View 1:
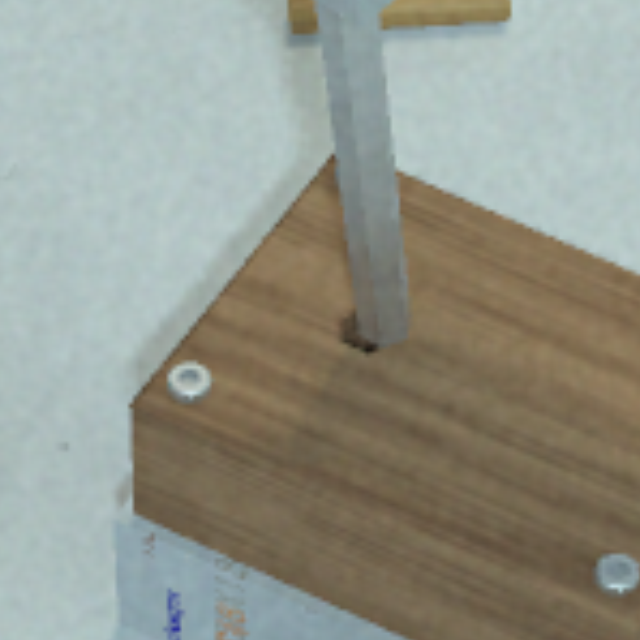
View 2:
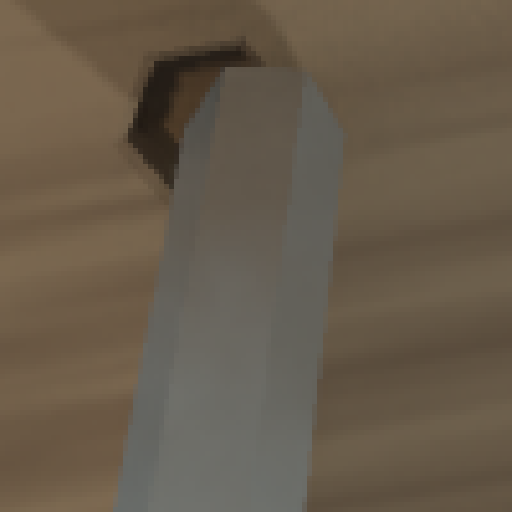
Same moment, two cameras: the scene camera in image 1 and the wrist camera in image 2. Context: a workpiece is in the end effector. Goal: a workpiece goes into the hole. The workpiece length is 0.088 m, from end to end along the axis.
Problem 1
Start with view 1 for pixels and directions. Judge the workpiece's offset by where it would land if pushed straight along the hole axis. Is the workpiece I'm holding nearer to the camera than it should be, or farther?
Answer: It's nearer than it should be.
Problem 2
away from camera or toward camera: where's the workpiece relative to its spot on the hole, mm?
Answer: toward camera, 1.1 mm
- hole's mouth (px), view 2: (209, 127)
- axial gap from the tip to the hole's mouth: 1.6 mm
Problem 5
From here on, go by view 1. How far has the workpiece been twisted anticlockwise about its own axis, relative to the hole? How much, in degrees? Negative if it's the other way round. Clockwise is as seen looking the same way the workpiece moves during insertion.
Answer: -11
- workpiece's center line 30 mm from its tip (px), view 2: (221, 428)
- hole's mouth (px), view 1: (367, 328)
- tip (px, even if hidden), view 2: (265, 128)
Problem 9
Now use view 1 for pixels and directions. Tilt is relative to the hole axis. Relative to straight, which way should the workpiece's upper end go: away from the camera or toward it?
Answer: Its upper end should go away from the camera.
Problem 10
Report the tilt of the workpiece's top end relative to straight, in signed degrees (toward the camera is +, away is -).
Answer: +2°
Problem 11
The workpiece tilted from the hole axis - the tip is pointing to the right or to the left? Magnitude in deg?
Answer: right, 7 degrees
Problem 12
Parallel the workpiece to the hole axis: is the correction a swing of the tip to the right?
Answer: no
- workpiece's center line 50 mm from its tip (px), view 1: (354, 63)
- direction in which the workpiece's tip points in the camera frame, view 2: [0.08, -0.51, 0.85]
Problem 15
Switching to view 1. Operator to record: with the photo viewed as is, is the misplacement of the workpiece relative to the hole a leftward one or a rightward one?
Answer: Rightward
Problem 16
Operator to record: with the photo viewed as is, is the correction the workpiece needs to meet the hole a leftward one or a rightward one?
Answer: Leftward
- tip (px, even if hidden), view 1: (385, 328)
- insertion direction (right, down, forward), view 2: [0.01, -0.42, 0.91]
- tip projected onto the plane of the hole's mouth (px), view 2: (264, 118)
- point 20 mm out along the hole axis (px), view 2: (209, 271)
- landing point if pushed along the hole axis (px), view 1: (385, 336)
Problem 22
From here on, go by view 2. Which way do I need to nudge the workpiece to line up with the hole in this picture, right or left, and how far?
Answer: Left, 2.6 mm
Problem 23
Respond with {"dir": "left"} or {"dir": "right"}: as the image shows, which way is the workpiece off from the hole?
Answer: {"dir": "right"}
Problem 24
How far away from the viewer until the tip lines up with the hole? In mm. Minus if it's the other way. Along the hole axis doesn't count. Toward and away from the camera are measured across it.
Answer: 0.4
